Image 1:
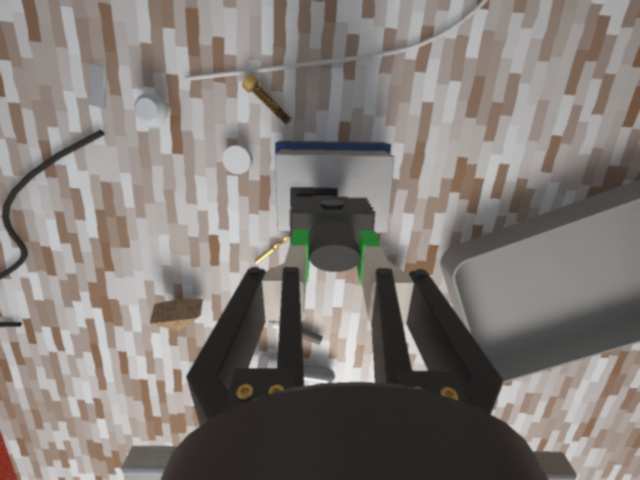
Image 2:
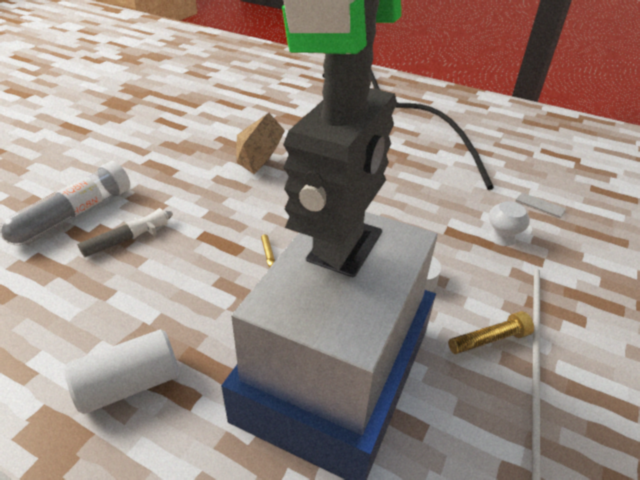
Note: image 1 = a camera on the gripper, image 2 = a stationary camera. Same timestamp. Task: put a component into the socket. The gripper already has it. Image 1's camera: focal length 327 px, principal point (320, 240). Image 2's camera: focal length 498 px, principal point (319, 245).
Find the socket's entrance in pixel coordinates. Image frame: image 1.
(313, 203)
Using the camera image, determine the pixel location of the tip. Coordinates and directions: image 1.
(329, 205)
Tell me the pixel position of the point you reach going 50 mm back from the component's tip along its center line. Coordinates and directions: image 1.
(331, 223)
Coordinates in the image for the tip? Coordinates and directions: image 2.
(335, 247)
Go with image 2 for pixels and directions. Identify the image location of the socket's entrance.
(345, 243)
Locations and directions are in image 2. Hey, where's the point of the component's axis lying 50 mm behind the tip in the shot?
(342, 154)
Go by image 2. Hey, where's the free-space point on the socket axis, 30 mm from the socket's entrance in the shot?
(349, 193)
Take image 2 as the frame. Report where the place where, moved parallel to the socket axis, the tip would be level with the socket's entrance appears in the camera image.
(335, 258)
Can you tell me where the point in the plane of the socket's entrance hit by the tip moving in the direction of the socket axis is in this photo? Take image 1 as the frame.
(329, 203)
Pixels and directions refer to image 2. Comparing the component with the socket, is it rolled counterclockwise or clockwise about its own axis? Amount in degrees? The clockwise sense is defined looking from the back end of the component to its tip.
0.0°
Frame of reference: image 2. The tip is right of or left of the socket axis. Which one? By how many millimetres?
Left, 4.5 mm
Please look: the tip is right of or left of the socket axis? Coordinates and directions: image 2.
Left
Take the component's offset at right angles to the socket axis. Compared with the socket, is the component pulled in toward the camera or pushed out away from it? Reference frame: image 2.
Pulled in
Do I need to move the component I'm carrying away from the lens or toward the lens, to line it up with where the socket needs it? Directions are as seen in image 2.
I need to move it away from the lens.
